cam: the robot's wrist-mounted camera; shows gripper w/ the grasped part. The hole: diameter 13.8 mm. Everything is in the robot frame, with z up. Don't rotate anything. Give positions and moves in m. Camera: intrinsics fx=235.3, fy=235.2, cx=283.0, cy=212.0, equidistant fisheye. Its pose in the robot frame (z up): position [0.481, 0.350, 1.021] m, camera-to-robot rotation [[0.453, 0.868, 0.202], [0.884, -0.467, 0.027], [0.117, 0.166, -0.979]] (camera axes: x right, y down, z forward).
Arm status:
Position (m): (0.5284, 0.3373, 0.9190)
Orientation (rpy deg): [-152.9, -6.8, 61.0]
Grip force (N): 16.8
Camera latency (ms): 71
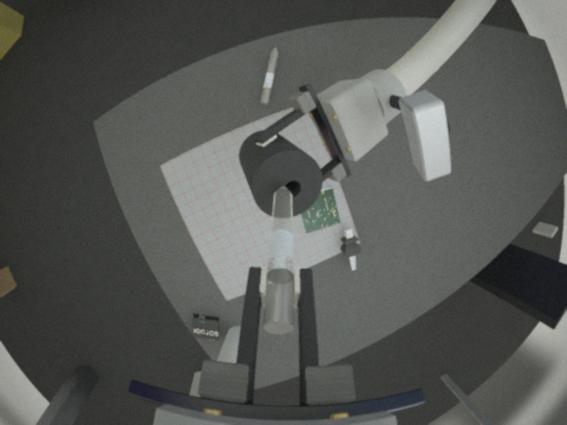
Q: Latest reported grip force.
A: 16.8 N
